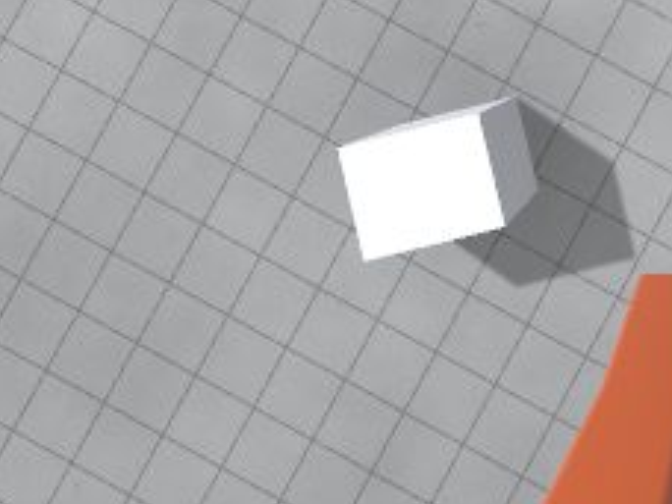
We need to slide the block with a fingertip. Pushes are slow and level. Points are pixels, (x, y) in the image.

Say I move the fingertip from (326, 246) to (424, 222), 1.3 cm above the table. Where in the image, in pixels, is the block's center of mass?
(447, 171)

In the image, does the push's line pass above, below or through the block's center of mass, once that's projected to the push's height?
Below it

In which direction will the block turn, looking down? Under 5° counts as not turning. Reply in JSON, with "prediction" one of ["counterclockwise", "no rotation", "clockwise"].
{"prediction": "counterclockwise"}
